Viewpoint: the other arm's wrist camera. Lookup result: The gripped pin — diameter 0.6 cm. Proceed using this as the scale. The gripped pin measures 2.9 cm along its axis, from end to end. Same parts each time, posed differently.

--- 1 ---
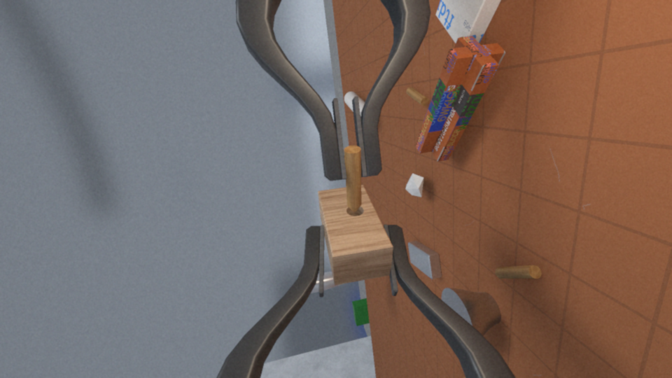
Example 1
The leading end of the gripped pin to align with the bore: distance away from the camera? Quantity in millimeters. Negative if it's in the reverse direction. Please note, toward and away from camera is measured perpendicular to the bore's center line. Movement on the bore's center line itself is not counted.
+2.2

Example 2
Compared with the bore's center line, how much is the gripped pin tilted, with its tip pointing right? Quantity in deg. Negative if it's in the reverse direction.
+1

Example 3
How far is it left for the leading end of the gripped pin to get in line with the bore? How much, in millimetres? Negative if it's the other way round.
-0.3
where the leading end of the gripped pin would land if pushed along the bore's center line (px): (354, 213)
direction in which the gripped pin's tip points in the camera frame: [0.06, 0.81, 0.58]
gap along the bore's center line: 1.8 mm

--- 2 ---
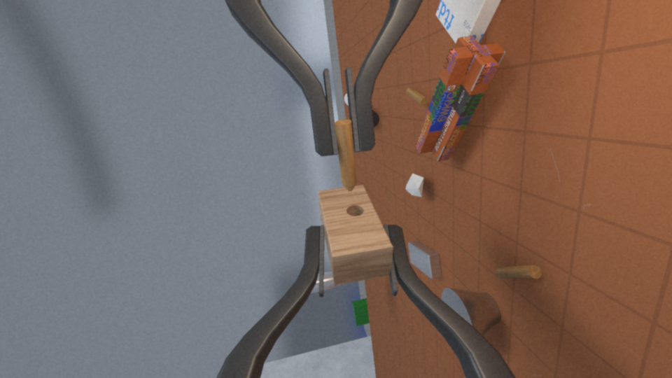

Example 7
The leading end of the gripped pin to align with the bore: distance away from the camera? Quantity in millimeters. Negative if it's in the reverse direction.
+0.4

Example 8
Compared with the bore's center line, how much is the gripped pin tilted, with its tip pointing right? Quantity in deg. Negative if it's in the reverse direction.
+4

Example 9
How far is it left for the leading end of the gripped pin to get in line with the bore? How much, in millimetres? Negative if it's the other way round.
-1.9
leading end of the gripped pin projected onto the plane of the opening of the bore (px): (350, 211)
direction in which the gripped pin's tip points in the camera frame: [0.12, 0.85, 0.52]
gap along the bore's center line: 10.7 mm

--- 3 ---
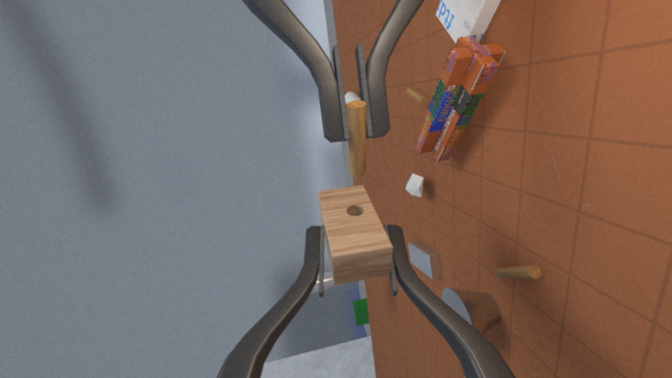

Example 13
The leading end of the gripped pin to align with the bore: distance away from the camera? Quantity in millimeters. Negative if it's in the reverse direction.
+5.8

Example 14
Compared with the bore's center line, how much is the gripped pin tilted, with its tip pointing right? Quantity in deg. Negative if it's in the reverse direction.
+1

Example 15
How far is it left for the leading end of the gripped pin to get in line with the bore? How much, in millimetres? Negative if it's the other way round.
+1.2
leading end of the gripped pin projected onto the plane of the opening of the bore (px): (358, 219)
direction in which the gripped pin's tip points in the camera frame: [0.06, 0.79, 0.61]
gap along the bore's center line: 19.6 mm

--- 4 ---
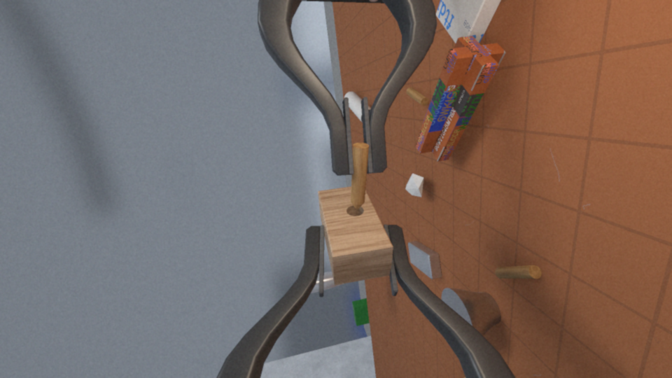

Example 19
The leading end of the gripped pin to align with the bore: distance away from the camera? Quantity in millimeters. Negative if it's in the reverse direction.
-1.5

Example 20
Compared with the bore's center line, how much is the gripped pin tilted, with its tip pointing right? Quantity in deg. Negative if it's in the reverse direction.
-3

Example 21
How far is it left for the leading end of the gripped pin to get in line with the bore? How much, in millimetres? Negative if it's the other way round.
+0.9
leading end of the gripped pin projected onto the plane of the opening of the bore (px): (357, 208)
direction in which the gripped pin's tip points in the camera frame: [-0.01, 0.87, 0.50]
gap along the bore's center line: 0.2 mm

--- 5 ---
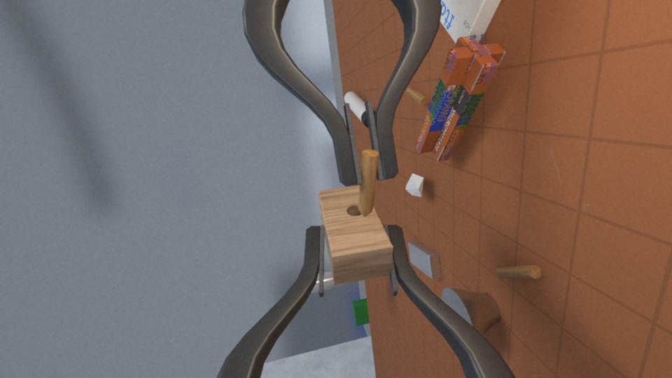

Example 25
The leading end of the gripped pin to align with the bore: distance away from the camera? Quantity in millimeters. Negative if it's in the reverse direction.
+3.6

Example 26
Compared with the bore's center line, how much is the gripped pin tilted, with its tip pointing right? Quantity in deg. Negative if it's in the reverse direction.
-3

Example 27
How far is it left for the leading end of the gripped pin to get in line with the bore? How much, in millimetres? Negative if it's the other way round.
+4.1
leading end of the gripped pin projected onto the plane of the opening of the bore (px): (364, 216)
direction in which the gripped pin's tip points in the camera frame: [-0.01, 0.84, 0.54]
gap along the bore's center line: 0.2 mm

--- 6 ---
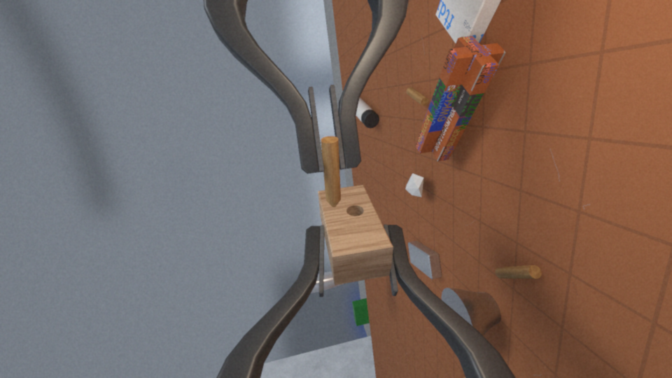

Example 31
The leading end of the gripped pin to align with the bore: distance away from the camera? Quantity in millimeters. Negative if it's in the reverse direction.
+5.4

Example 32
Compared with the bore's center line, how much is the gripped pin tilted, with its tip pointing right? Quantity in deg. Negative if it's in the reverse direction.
0

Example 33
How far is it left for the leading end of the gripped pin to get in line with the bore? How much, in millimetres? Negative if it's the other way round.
-8.7
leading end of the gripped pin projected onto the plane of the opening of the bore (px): (334, 219)
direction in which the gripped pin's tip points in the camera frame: [0.05, 0.83, 0.56]
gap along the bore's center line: 6.9 mm

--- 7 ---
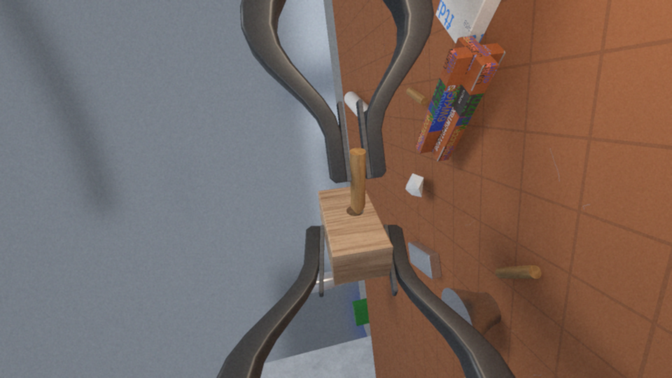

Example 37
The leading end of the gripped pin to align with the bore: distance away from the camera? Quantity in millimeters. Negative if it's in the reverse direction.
+1.7

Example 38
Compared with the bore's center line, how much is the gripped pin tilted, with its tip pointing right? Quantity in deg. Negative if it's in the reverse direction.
0

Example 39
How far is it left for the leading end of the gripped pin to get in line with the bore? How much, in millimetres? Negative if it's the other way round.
+1.2
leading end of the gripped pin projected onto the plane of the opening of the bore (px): (358, 213)
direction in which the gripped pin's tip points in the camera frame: [0.05, 0.83, 0.56]
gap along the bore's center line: 0.2 mm

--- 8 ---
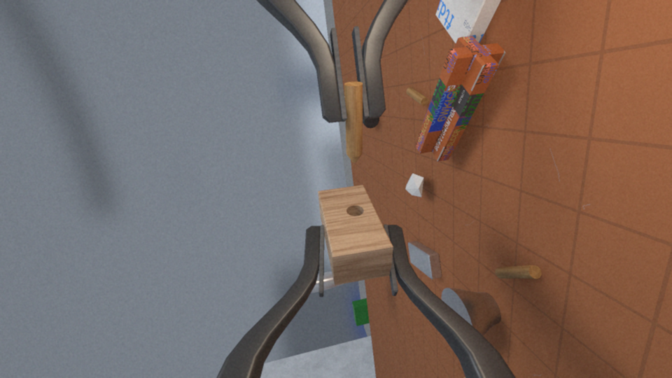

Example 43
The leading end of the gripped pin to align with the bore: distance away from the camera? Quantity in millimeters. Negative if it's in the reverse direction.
0.0

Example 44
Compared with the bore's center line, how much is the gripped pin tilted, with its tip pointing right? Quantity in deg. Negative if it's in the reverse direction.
0

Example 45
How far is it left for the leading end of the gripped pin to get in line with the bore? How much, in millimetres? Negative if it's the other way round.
0.0
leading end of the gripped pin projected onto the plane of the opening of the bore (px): (355, 210)
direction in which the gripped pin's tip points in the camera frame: [0.05, 0.83, 0.56]
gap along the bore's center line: 23.6 mm
